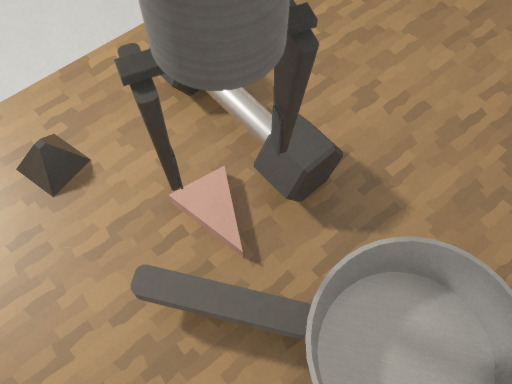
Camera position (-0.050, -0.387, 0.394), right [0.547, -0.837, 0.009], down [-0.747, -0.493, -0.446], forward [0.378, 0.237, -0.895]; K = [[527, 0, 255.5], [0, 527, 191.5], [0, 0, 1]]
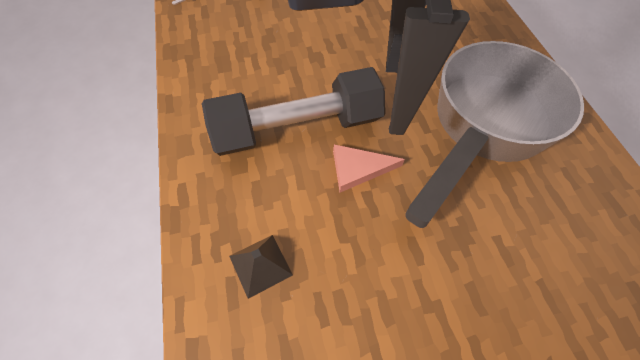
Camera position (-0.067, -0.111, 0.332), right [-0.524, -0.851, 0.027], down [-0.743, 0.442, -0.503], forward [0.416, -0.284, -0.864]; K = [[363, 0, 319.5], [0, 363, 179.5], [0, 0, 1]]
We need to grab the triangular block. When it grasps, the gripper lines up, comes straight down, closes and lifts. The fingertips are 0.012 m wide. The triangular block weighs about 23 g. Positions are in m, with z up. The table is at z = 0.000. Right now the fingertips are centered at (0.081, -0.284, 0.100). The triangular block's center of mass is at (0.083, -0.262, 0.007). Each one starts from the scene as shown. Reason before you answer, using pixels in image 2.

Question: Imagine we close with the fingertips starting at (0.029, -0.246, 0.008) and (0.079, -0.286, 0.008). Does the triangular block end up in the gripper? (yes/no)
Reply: Open fingertips: (377, 212) and (379, 159)
Their height above the table: 0.008 m
Way in: a finger hits the triangular block at (374, 155).
Answer: no

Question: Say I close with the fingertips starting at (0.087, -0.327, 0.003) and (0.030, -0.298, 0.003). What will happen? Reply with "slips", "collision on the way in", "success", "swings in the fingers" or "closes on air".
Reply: Open fingertips: (404, 141) and (415, 190)
Their height above the table: 0.003 m
Way in: a finger hits the pan at (432, 175).
Answer: collision on the way in

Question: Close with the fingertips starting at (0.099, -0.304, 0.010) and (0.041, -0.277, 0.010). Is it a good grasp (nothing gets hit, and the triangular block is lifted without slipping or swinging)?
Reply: Open fingertips: (381, 138) and (394, 188)
Their height above the table: 0.010 m
Way in: clear.
The fingers overlap it by 0.004 m from their tips.
Width at the pads: 0.016 m
Once gripped, the pads press on it about 20° from head-on.
Weight: about 23 g
Center of mass: (359, 166), 0.030 m horizontally from the middle of where it's gripped
The pads can hold that.
Answer: Yes
